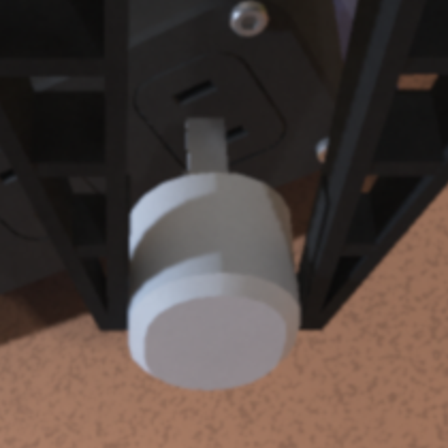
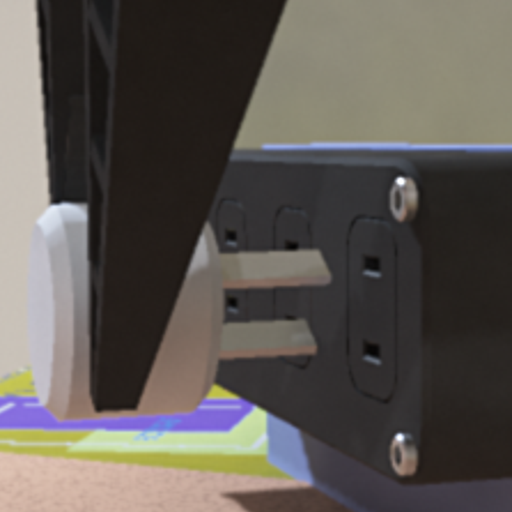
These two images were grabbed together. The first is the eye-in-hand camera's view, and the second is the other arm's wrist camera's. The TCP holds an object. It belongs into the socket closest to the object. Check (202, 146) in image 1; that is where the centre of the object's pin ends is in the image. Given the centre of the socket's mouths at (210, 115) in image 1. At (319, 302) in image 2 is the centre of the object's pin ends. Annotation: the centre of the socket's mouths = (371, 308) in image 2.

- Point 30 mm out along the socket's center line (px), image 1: (219, 249)
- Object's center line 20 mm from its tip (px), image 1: (207, 236)
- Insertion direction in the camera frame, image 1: [0.00, -0.86, 0.50]
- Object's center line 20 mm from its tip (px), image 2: (187, 308)
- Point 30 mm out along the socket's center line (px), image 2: (173, 318)
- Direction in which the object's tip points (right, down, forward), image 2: [0.97, -0.06, 0.24]
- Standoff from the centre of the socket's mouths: 7.5 mm
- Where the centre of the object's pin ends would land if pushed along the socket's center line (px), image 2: (367, 299)
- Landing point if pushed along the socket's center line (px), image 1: (200, 115)

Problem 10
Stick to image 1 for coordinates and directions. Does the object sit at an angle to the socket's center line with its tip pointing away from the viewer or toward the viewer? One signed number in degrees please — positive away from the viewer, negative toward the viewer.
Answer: 0

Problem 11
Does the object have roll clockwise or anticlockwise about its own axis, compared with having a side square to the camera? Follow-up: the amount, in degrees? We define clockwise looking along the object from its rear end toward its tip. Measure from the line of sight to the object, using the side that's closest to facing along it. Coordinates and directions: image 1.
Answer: Clockwise, 6°

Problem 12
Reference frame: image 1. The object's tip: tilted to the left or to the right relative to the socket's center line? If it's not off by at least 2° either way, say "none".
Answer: none

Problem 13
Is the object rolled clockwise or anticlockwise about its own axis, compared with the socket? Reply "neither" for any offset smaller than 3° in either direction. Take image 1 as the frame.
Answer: Clockwise

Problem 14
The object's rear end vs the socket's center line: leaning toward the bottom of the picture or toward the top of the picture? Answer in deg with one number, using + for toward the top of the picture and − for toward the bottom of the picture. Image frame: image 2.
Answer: 0
